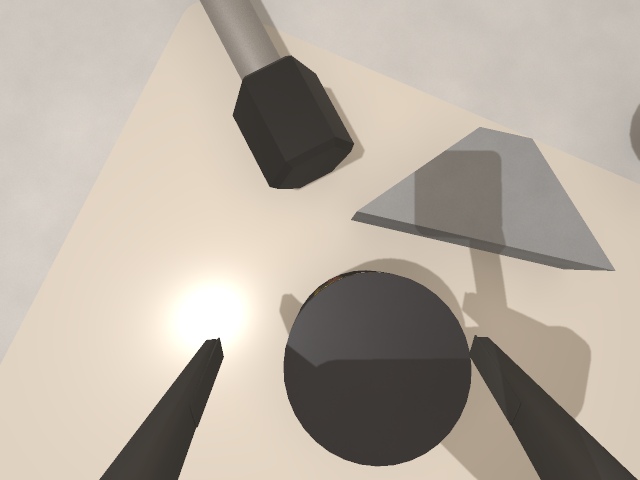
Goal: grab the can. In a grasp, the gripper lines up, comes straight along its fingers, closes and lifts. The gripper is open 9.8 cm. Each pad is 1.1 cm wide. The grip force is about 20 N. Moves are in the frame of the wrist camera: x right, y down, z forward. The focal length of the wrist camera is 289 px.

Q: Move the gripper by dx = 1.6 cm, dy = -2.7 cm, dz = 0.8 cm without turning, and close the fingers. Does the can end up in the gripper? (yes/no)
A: no

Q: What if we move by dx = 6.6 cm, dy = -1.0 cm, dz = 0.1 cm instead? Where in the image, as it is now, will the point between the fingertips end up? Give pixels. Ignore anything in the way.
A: (512, 320)

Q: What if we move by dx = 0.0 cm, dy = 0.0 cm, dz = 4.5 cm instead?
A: (339, 315)

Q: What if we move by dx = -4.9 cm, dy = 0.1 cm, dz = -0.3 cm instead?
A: (218, 350)

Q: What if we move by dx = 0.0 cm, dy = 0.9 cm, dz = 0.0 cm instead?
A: (346, 370)
